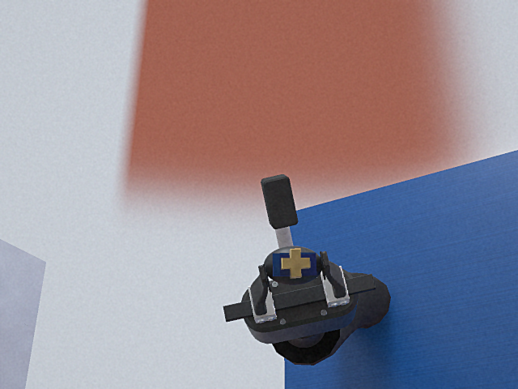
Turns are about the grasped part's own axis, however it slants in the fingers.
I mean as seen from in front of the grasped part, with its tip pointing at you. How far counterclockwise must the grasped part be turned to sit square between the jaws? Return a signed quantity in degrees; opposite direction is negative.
+11
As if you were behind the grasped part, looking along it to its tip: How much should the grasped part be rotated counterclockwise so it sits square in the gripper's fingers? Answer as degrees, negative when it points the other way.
-11
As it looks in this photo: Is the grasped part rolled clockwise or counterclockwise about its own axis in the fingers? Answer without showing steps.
Clockwise
